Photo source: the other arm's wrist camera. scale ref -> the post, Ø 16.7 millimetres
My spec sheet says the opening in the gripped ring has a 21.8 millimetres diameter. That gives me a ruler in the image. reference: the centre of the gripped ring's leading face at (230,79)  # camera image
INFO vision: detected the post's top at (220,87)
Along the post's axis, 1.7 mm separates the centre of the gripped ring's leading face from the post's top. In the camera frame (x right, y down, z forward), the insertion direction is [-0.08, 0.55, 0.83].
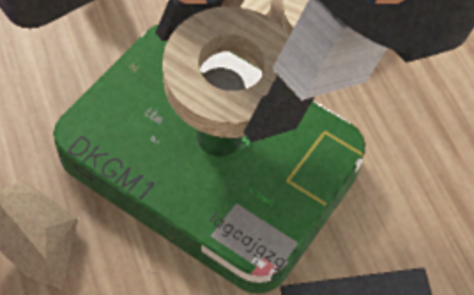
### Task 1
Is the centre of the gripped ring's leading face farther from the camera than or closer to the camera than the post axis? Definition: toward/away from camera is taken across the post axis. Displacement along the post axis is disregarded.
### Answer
Farther

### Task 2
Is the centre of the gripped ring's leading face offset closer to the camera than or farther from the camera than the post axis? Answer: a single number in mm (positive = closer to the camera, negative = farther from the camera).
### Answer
-2.3

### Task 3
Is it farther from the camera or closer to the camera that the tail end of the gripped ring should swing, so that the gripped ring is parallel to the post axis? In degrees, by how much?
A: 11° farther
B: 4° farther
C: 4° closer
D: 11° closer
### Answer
B

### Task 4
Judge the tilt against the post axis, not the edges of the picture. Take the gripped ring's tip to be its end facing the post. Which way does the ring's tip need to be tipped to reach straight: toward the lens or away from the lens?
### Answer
Toward the lens, by 4°.
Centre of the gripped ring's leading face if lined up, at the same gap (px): (220,84)
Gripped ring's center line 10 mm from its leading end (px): (231,63)
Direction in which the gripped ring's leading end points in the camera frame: [-0.10, 0.49, 0.87]
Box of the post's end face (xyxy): [195, 67, 245, 108]
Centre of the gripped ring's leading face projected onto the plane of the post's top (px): (230,82)
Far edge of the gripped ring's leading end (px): (231,24)
